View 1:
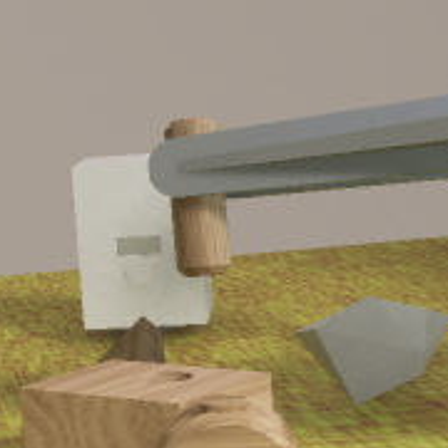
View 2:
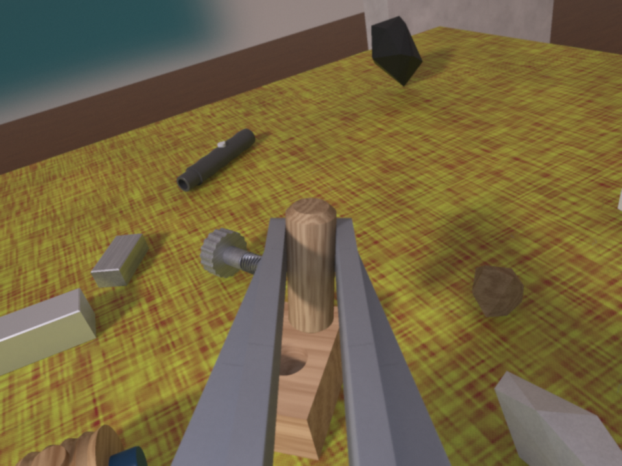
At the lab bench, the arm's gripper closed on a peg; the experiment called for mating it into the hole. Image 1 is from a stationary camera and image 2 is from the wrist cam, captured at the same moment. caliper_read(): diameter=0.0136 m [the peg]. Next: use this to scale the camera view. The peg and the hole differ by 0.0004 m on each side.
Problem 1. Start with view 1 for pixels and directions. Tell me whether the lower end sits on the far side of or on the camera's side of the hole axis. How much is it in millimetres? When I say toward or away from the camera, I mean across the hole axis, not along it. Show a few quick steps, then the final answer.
View 1: lower end at (204, 275), hole at (164, 377)
View 2: lower end at (310, 322), hole at (287, 358)
Let g be the gap along the axis, d the offset away from view 1's camera, and s the offset to the right in view 1
s ≈ 11.8 mm
In view 1 it looks 25.1 mm out along the axis: 0.98 g + 0.2 d = 25.1
In view 2 it looks 9.9 mm across the axis (right is positive): 1.0 d + 0.07 s = 9.9
Solving: g = 23.8 mm, d = 9.1 mm
Answer: Far side, 9.1 mm

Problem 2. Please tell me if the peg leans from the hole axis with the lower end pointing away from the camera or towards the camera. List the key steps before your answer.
If it were straight, the peg would be seen about 82° from end-on
It's seen about 93° from end-on
Its back end leans 93 - 82 = 11° away from the camera, so its lower end points towards the camera
Answer: Towards
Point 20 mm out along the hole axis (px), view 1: (158, 298)
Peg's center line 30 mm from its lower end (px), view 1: (193, 158)
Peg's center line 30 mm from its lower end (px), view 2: (310, 237)
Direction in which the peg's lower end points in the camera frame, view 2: [0.00, 0.86, 0.50]
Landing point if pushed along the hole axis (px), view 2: (323, 373)
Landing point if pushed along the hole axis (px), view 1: (211, 367)
